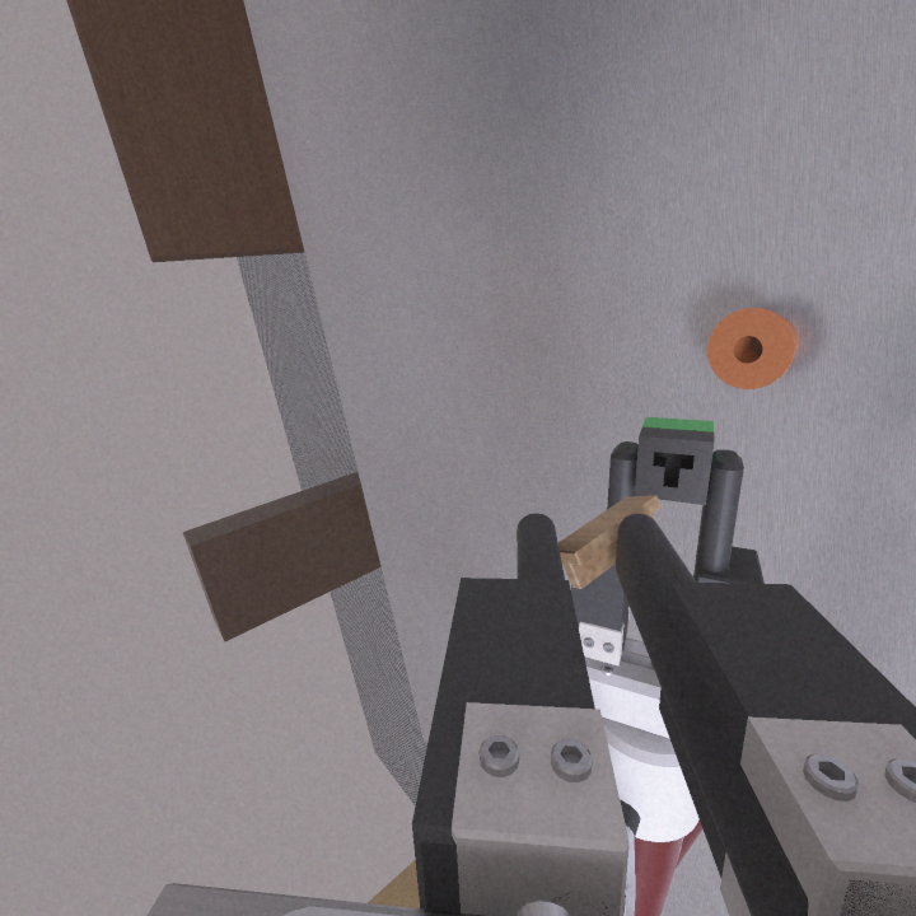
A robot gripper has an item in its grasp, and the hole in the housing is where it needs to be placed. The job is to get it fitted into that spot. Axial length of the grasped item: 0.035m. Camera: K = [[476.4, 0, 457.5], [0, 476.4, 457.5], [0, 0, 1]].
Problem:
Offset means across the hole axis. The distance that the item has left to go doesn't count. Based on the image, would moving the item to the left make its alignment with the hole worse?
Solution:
Yes
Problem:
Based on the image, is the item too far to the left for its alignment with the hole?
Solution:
Yes
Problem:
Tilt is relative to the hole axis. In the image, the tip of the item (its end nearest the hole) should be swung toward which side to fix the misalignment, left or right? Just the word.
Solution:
left
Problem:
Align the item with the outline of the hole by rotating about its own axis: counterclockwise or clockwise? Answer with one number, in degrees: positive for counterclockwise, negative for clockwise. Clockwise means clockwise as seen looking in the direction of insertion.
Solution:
-25
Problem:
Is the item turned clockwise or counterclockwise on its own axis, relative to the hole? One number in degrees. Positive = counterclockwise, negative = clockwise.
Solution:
25
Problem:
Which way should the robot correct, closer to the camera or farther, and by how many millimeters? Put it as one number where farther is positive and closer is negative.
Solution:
-3 mm
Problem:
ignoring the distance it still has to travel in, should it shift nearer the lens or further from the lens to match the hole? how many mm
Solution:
nearer the lens, 3 mm
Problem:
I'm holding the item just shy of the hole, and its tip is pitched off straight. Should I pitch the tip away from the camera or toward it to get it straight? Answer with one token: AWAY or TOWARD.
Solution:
AWAY
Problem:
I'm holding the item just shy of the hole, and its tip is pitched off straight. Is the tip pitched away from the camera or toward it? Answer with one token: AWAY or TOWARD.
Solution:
TOWARD
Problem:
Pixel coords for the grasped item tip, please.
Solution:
(648, 512)
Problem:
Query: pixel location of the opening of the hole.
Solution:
(672, 470)
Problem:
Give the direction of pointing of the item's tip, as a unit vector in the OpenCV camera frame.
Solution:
[0.80, -0.38, 0.47]
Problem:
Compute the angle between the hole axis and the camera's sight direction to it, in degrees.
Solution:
23°
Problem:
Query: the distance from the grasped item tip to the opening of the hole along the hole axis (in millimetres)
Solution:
29 mm
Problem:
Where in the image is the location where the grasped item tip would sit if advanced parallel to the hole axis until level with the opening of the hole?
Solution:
(656, 474)
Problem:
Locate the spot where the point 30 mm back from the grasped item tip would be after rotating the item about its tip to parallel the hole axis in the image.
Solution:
(636, 566)
